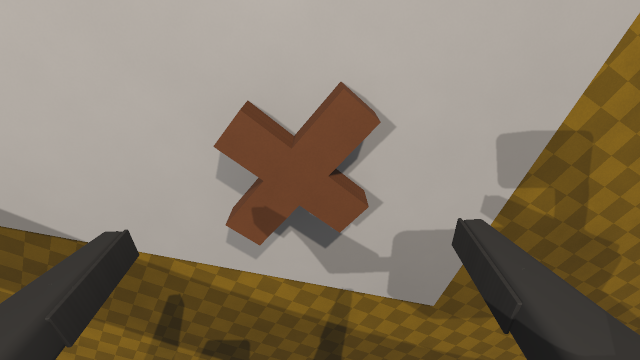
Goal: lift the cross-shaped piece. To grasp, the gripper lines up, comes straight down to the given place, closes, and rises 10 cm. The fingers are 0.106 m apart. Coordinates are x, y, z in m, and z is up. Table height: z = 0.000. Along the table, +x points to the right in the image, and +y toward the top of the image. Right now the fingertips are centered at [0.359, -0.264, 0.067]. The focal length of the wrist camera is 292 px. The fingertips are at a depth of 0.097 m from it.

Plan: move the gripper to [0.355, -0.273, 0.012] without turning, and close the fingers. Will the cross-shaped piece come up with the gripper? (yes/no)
yes
